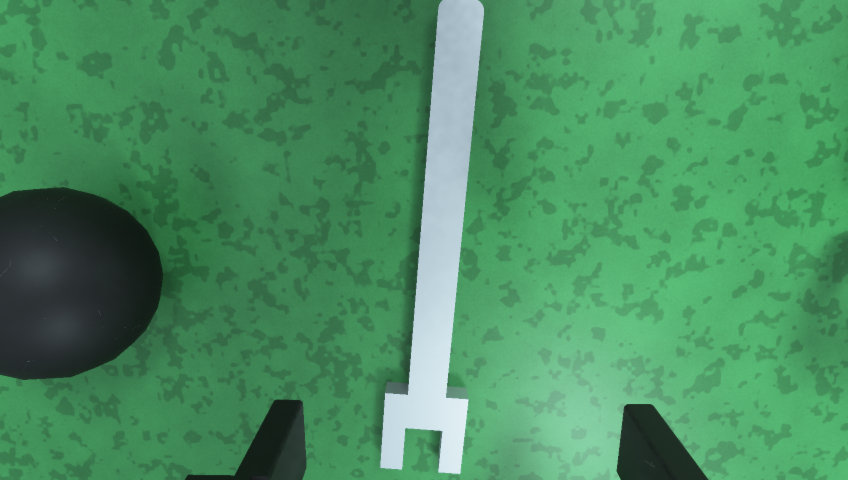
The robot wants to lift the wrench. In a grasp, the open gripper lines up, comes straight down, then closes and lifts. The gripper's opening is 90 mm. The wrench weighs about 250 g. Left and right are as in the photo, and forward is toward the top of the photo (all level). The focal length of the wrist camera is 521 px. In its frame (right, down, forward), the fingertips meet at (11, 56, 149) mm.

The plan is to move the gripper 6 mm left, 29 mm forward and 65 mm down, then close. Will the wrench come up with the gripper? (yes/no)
yes

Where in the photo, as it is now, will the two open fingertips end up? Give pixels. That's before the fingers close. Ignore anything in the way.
(324, 269) and (553, 271)

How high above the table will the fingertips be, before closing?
6 mm

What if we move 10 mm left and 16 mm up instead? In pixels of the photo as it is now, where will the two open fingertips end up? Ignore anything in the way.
(253, 473) and (604, 478)
